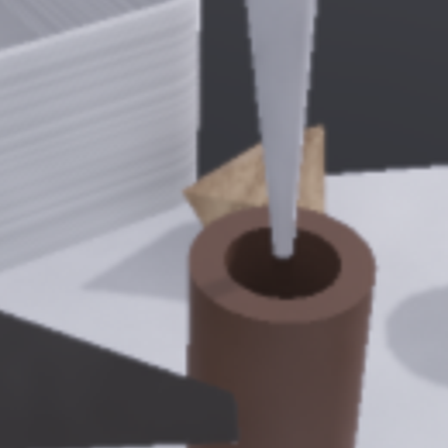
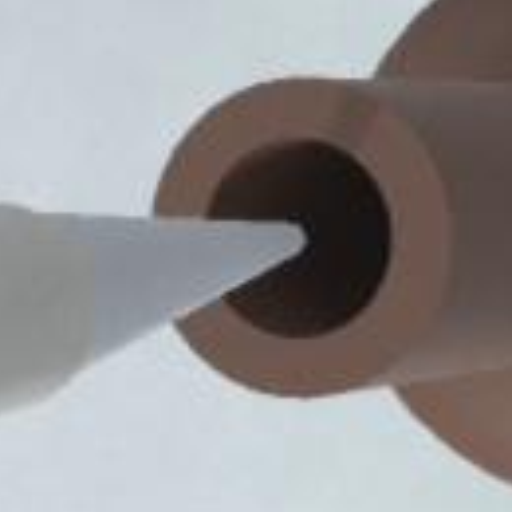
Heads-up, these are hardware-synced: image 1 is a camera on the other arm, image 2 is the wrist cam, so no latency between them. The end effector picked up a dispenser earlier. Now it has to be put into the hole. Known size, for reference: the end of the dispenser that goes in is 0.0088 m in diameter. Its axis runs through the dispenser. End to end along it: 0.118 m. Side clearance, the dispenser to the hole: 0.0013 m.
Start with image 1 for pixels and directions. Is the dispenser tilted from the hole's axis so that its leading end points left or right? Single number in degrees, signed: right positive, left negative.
4
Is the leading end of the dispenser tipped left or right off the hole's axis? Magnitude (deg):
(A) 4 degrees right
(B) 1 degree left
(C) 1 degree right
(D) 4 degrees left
A
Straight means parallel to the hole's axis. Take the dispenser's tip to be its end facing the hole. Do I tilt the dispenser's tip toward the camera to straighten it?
No.
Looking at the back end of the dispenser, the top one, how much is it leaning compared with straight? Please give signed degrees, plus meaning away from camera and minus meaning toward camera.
+4°
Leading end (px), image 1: [283, 252]
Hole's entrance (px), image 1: [282, 261]
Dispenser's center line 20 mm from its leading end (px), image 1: [281, 60]
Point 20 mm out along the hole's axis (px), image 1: [294, 81]
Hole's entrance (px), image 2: [296, 238]
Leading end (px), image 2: [289, 239]
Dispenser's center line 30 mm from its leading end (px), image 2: [104, 282]
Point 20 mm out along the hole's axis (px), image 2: [148, 248]
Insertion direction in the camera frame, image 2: [0.54, -0.05, 0.84]
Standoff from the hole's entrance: 1 mm
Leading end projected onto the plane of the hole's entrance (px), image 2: [297, 238]
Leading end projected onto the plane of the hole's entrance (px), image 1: [282, 261]
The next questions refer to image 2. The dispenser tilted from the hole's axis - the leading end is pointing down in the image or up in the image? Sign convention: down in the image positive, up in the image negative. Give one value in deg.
-3
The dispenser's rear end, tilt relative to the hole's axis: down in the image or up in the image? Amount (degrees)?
Down, 3 degrees
